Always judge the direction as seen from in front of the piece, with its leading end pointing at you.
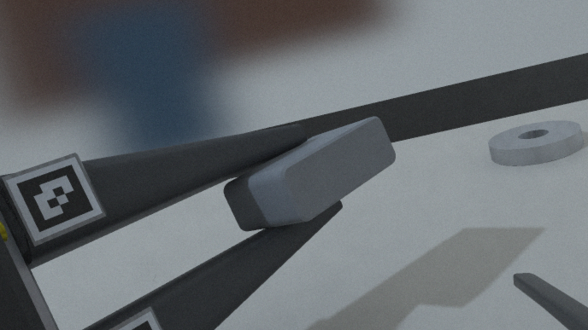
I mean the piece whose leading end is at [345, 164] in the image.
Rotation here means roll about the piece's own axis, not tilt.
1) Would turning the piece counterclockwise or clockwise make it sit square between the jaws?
Clockwise
